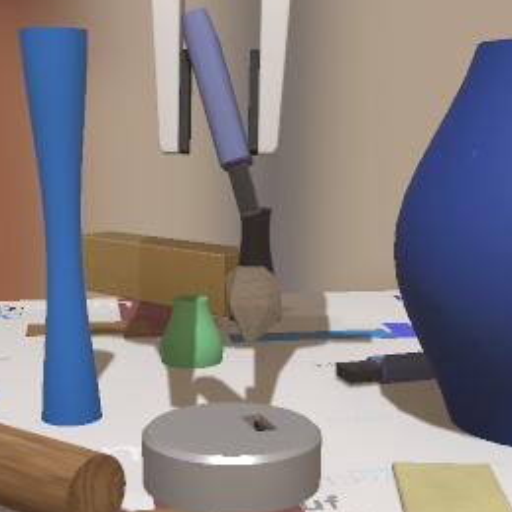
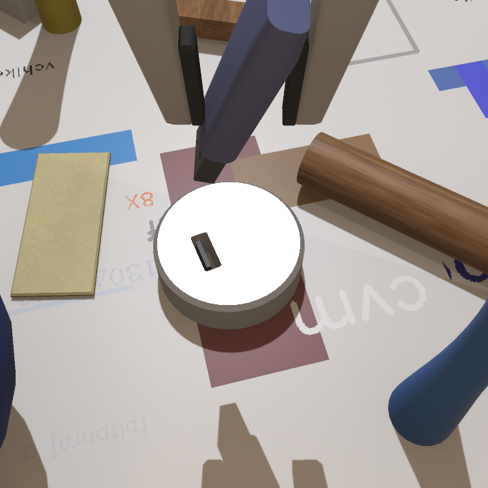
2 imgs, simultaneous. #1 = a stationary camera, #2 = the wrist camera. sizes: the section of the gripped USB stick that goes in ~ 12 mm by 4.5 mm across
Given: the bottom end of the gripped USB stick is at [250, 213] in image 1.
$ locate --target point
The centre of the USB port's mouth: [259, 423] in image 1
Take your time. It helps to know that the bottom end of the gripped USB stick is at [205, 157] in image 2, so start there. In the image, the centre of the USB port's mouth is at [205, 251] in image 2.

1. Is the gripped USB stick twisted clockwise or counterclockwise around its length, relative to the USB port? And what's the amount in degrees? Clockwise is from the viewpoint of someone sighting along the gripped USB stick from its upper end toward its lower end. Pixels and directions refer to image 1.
Clockwise, 23°
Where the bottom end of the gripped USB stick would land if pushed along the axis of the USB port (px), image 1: [249, 414]
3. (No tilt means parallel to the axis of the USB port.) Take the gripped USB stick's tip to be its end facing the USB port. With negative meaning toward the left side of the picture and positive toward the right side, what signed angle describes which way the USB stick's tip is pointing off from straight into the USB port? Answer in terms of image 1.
+16°
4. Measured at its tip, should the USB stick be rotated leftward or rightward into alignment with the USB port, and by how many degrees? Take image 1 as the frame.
Leftward, 16°
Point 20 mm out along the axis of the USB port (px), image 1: [259, 347]
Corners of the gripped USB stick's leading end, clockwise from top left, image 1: [239, 213], [257, 208], [261, 212], [244, 217]
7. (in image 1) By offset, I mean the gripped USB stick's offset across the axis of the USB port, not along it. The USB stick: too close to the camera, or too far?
Too far
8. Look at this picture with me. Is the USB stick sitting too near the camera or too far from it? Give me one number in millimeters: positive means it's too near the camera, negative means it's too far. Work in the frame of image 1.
-7.2 mm
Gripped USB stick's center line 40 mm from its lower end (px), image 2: [266, 38]
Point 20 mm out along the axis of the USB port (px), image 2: [201, 214]
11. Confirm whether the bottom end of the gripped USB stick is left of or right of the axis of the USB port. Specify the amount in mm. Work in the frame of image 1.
Left, 2.5 mm
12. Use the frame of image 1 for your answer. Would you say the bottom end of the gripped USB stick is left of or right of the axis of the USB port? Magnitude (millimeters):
Left, 2.5 mm
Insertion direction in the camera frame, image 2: [0.00, 0.51, 0.86]
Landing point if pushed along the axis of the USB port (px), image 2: [215, 272]
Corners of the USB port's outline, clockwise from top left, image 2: [189, 237], [206, 231], [222, 265], [205, 272]
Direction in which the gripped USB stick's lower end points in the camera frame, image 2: [-0.29, 0.31, 0.90]
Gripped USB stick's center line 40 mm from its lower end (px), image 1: [206, 54]
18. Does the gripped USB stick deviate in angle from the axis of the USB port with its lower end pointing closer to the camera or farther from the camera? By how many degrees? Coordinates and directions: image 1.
Closer, 13°
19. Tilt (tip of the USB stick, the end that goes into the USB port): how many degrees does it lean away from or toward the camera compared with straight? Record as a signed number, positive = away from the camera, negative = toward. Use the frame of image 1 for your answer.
-13°
